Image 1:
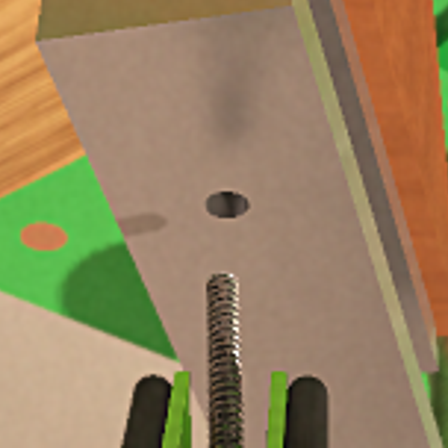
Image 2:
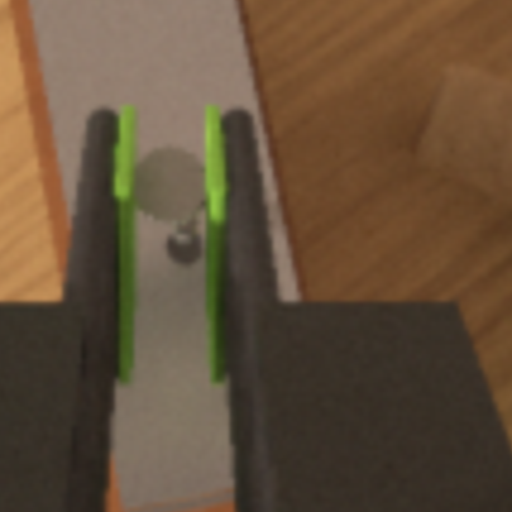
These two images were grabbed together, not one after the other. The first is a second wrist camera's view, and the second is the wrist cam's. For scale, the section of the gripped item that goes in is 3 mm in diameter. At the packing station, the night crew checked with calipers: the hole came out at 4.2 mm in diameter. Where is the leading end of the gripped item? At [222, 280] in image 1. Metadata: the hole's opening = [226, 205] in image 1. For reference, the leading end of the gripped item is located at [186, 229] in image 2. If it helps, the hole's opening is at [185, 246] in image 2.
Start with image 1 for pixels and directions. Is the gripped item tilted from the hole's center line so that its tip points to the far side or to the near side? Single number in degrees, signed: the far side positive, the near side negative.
+3
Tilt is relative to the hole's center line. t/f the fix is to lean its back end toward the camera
false
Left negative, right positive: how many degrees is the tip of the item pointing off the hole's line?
-3°
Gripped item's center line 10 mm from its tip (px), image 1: [224, 385]
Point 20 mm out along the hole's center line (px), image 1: [219, 415]
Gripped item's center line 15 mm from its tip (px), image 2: [176, 203]
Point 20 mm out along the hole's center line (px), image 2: [183, 203]
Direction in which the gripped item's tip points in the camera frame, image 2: [0.06, 0.22, 0.97]
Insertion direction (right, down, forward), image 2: [0.01, 0.27, 0.96]
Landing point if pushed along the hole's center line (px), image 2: [186, 244]
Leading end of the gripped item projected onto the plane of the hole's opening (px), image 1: [225, 206]
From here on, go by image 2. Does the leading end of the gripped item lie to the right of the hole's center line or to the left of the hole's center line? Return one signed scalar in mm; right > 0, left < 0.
0
